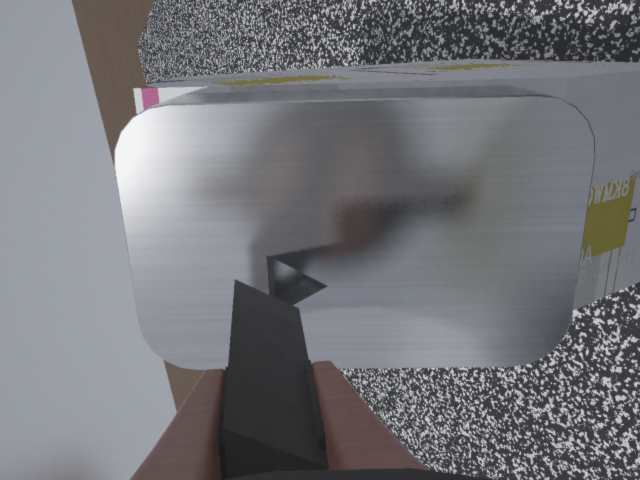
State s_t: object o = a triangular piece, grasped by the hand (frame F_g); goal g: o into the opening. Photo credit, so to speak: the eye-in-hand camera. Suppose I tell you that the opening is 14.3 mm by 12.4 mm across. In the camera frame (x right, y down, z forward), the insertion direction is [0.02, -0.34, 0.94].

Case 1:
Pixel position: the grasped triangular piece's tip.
(257, 311)
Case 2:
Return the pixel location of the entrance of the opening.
(288, 286)
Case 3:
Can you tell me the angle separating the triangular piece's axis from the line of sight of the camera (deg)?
25
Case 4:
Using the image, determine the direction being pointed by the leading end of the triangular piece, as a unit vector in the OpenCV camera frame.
[-0.11, -0.31, 0.94]
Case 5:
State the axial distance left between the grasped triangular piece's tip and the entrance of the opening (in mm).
8.7
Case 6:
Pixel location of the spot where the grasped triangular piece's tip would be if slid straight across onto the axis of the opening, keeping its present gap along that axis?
(285, 305)
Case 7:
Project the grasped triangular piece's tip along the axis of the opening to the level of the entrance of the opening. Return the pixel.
(263, 291)
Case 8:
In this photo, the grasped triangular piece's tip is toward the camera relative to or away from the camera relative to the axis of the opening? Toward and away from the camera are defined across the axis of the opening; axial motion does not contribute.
Away
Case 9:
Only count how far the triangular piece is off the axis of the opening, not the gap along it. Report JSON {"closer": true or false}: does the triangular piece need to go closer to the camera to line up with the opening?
{"closer": true}
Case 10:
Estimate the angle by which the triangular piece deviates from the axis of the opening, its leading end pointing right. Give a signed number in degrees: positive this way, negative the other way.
-7
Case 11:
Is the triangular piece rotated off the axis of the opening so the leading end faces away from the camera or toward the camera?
Away
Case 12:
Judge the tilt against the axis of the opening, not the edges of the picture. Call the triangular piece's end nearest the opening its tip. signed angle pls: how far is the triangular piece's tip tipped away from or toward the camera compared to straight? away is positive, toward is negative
+4°
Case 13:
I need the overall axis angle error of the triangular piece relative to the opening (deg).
8
